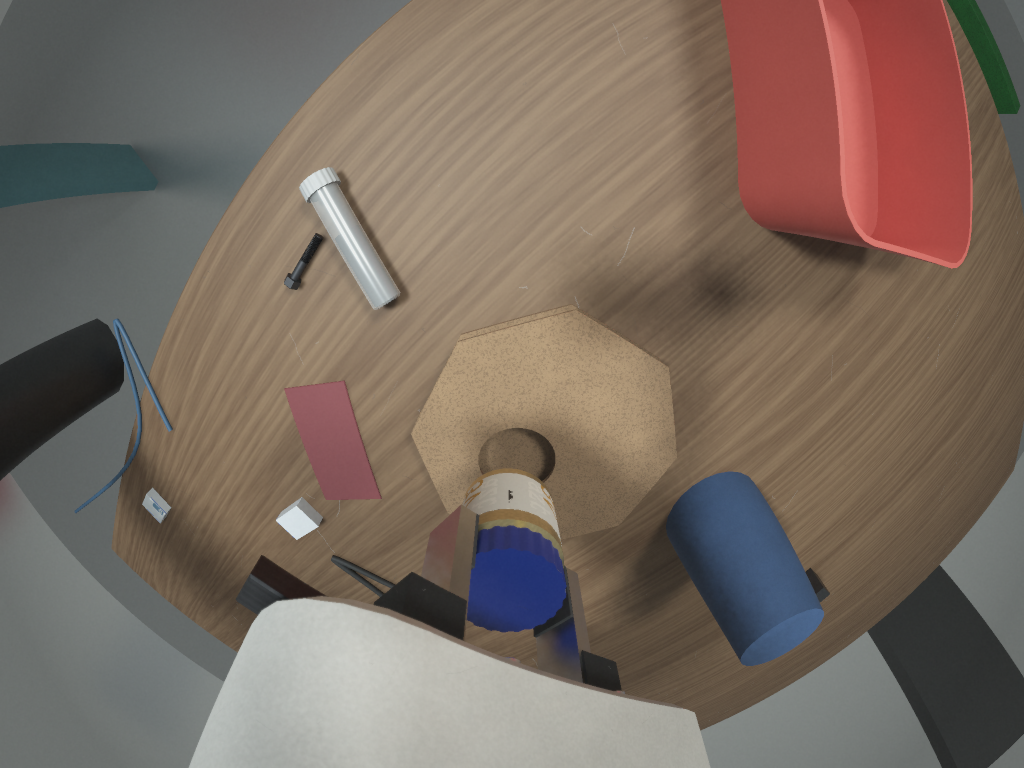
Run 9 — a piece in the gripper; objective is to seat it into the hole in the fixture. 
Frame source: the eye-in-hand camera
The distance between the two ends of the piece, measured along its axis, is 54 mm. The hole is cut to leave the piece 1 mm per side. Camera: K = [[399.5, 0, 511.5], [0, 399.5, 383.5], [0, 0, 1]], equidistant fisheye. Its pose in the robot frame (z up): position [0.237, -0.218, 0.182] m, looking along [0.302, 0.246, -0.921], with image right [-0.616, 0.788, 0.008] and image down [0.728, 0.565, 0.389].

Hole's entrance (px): (517, 461)
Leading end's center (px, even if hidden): (508, 506)
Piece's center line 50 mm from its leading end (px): (507, 586)
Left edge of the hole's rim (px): (478, 462)
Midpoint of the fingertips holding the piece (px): (507, 555)
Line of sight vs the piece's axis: 29.9°
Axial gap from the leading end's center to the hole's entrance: 41 mm
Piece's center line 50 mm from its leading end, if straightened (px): (508, 605)
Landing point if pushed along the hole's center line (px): (508, 454)
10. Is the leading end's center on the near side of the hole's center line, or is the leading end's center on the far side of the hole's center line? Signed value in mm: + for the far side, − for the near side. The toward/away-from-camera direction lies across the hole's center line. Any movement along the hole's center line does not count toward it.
-5
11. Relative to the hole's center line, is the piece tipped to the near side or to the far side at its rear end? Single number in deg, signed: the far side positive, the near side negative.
-10.6
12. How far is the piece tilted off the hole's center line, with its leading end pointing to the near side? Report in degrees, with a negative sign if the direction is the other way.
-10.6
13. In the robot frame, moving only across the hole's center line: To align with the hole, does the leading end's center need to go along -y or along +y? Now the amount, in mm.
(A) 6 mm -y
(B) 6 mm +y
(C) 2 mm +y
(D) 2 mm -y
B
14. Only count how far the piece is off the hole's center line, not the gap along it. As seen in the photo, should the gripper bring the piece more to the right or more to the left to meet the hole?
It should bring it more to the right.
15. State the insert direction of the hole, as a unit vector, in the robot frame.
[0.00, 0.00, -1.00]
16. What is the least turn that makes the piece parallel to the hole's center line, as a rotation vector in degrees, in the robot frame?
[-7, 8, 0]
